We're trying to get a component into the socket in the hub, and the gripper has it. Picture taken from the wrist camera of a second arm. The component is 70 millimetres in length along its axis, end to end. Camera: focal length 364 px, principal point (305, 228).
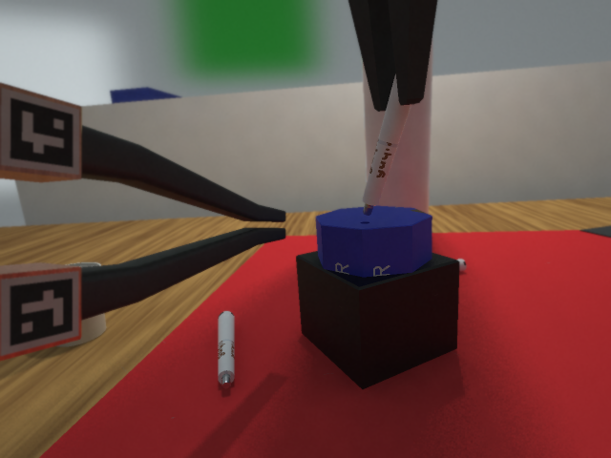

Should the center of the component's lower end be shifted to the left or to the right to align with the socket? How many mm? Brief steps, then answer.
Tip at (366, 214), socket at (365, 222)
Gap along the axis ≈ 4.5 mm
Pushed straight in, it lands at (366, 223)
Its miss has a component of 1.8 px to the right
Scale that way ≈ 2.13 px/mm
Offset = 1.8 / 2.13 = 0.8 mm
Answer: left, 0.8 mm
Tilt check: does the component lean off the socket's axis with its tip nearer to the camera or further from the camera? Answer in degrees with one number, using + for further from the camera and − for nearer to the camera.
10
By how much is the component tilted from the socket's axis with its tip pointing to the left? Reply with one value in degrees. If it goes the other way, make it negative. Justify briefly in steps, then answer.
Tip at (366, 214)
30 mm back along its center line: (385, 152)
If it were straight, that would be at (364, 148)
The difference has a component of 20.0 px to the right
At about 2.3 px/mm, that's 20.0 / 2.3 = 8.7 mm
Its rear end leans asin(8.7 / 30) = 17° that way, so its tip points to the left
Answer: 17
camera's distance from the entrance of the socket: 17.6 cm
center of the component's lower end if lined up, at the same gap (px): (364, 213)
